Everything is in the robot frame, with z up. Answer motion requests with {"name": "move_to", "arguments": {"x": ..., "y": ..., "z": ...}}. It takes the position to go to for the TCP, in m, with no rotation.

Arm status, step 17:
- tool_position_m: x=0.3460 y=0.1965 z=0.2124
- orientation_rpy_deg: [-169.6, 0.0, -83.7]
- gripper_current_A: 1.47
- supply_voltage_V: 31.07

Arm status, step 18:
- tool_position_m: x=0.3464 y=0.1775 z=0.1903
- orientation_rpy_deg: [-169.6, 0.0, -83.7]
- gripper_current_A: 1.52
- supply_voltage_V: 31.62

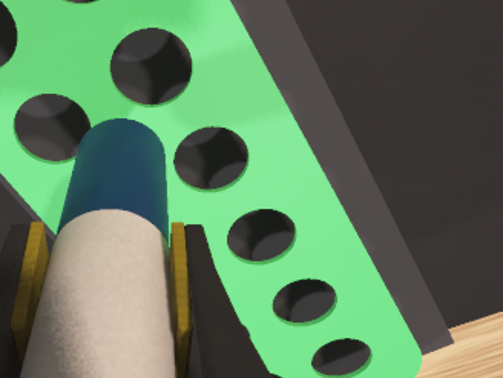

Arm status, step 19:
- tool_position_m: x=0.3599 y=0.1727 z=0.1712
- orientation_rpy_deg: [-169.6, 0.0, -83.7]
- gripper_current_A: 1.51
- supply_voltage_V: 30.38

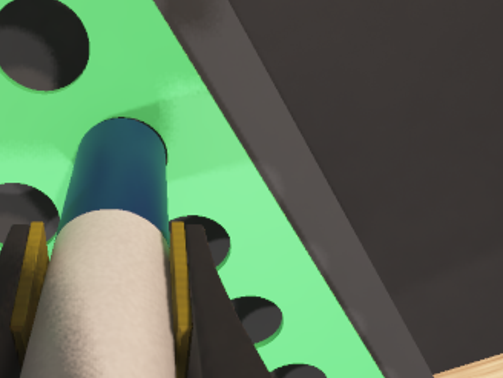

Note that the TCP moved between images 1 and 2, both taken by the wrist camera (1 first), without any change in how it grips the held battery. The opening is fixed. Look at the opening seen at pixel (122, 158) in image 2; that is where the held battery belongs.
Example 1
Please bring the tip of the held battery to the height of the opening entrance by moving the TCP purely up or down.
{"name": "move_to", "arguments": {"x": 0.3599, "y": 0.1727, "z": 0.1698}}
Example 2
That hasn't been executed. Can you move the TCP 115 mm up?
{"name": "move_to", "arguments": {"x": 0.3599, "y": 0.1727, "z": 0.2862}}
